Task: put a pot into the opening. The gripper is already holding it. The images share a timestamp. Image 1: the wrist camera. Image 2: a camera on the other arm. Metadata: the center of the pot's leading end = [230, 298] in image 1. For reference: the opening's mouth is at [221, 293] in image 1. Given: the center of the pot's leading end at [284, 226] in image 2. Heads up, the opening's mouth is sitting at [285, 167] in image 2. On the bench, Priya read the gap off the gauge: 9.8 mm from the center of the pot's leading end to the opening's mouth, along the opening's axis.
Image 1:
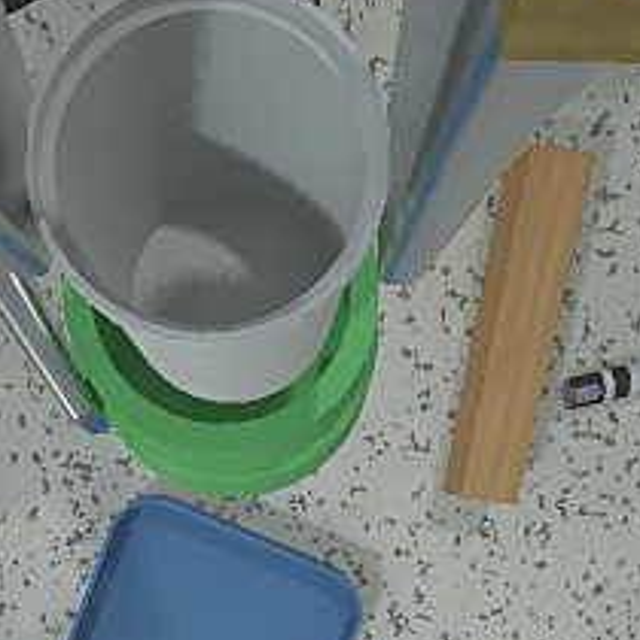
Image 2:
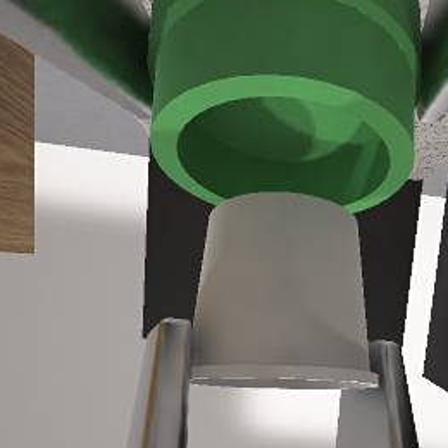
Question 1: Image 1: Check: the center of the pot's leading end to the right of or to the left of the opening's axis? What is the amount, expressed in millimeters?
1.3 mm right
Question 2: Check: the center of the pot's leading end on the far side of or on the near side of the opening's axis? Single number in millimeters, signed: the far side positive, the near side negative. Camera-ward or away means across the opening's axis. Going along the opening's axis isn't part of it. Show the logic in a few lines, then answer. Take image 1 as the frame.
Image 1: leading end at [230, 298], opening at [221, 293]
Image 2: leading end at [284, 226], opening at [285, 167]
Let g be the gap along the axis, d the offset away from image 1's camera, and s the offset to the right in image 1
s ≈ 1.3 mm
In image 1 it looks -0.9 mm out along the axis: 0.42 g + 0.91 d - 0.01 s = -0.9
In image 2 it looks 11.3 mm out along the axis: 0.87 g - 0.48 d + 0.09 s = 11.3
Solving: g = 9.8 mm, d = -5.5 mm
Answer: -5.5
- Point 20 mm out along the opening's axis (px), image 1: [208, 223]
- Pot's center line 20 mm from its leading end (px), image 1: [218, 222]
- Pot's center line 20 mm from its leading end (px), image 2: [281, 322]
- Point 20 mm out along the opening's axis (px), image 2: [282, 266]
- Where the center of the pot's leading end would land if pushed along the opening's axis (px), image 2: [286, 181]
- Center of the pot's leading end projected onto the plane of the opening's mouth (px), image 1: [235, 326]
